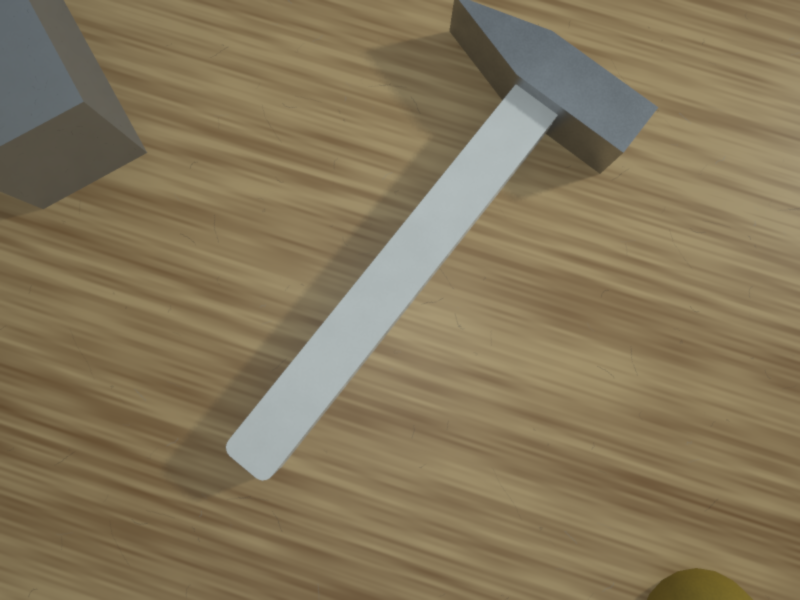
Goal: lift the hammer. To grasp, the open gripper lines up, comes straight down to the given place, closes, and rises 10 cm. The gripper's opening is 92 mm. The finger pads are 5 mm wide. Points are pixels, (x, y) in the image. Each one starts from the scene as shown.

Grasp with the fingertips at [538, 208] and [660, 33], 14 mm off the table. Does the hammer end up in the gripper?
Yes

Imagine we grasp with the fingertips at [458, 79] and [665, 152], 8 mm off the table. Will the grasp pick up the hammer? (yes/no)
yes

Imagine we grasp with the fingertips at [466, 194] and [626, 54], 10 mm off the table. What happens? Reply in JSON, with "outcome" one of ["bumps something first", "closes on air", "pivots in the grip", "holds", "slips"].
{"outcome": "bumps something first"}

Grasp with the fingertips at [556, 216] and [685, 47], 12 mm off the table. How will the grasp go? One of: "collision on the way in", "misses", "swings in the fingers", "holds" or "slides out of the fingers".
holds

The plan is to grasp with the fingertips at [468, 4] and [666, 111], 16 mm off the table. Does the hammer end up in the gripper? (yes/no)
no

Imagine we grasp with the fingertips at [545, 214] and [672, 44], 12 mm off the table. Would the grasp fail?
No
